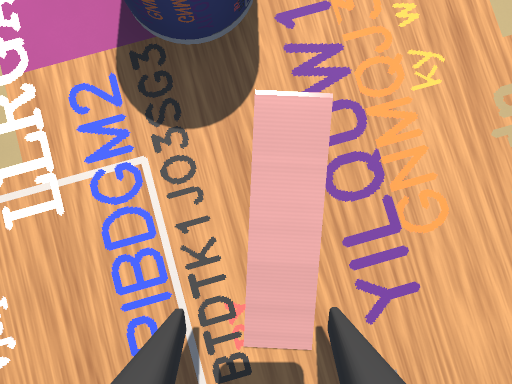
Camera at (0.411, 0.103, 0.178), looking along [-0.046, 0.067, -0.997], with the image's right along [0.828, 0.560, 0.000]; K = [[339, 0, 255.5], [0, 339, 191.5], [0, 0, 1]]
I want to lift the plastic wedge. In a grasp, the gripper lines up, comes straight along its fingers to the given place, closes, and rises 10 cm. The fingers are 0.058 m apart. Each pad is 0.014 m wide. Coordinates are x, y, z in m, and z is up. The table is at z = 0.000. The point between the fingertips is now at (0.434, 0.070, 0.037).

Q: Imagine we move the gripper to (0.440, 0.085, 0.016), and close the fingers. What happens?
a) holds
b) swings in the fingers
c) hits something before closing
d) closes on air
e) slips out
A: d

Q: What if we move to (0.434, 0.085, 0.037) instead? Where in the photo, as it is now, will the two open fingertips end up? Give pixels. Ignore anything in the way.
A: (206, 287) and (349, 286)

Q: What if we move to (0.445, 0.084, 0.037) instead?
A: (227, 305) and (370, 304)

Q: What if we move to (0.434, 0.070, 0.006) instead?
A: (198, 301) and (315, 300)

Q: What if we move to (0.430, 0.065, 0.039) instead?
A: (168, 324) and (313, 323)

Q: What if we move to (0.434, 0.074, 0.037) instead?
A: (191, 310) and (334, 309)

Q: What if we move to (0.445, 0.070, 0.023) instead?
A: (211, 324) and (342, 323)

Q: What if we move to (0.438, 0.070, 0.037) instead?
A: (192, 324) and (335, 323)
